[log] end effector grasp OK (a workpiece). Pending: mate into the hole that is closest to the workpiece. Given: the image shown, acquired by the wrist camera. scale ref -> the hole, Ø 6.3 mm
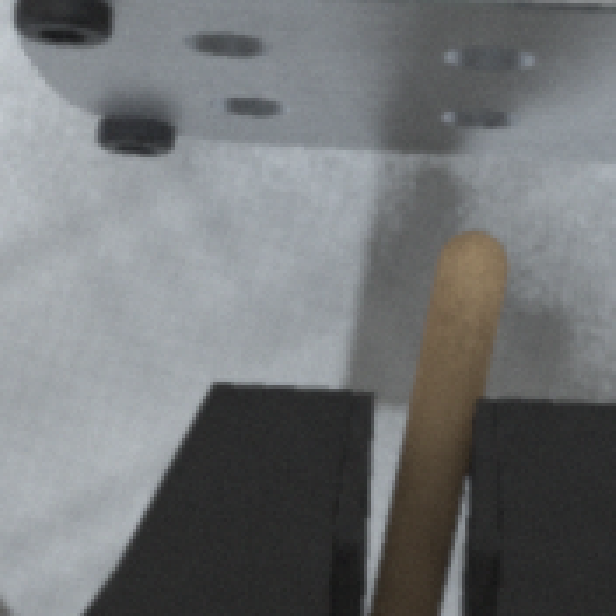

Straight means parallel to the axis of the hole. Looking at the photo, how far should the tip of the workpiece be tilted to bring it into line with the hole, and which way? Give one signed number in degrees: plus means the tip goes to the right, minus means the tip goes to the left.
-8°
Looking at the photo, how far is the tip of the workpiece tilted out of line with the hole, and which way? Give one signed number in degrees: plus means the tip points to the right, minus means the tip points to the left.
8°
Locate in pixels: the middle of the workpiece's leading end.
[480, 232]
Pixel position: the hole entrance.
[490, 59]
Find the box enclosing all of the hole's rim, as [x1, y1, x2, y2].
[445, 47, 535, 70]
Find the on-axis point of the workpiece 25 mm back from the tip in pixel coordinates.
[410, 586]
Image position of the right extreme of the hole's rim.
[535, 61]
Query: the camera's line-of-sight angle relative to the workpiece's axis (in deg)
80°
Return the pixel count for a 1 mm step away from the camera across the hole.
3.7
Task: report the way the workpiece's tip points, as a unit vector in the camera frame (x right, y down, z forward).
[0.19, -0.98, 0.04]
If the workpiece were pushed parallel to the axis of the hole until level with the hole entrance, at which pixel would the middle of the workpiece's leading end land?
[489, 59]
